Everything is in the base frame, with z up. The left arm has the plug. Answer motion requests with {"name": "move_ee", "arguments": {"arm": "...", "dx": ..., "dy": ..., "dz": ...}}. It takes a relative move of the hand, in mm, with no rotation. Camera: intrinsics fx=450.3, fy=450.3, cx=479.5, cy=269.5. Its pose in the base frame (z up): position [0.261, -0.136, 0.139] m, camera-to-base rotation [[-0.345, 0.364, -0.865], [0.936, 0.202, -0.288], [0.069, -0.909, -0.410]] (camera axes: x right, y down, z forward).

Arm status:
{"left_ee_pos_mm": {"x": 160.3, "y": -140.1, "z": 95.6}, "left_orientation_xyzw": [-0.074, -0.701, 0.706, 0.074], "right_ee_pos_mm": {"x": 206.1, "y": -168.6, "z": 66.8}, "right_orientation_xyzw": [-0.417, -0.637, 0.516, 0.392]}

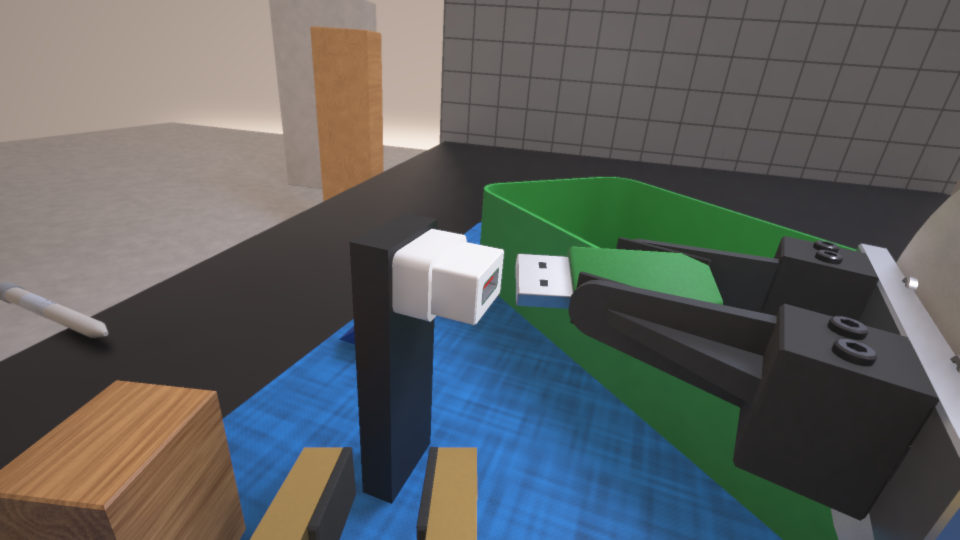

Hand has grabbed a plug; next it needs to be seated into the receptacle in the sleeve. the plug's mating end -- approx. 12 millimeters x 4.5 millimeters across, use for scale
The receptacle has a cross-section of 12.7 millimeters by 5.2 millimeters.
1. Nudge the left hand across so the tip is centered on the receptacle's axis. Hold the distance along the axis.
{"name": "move_ee", "arguments": {"arm": "left", "dx": -18.7, "dy": 0.0, "dz": -12.7}}
